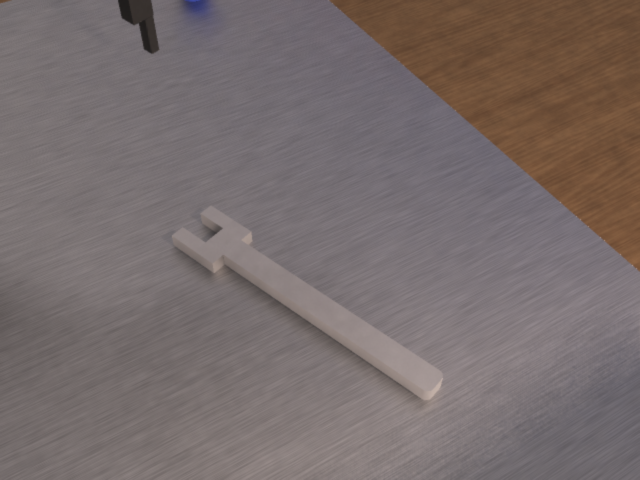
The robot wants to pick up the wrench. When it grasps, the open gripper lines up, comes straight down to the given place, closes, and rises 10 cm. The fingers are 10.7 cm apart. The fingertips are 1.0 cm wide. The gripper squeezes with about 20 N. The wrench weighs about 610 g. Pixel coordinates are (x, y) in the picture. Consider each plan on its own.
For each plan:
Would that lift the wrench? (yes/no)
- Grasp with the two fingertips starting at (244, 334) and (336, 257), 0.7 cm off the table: yes
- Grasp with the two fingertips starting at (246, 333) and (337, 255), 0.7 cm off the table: yes
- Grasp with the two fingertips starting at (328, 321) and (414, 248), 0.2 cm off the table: no
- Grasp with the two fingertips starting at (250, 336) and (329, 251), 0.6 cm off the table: yes
